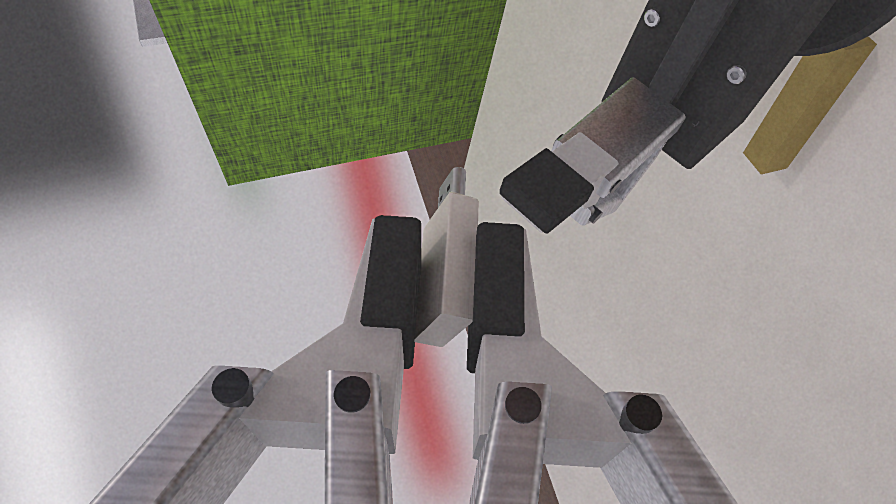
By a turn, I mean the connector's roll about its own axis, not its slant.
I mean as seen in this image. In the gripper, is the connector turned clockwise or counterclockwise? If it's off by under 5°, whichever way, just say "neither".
Clockwise
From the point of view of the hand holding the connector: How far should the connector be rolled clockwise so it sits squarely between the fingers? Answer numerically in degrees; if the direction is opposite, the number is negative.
-19
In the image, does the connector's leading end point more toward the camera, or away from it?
Away
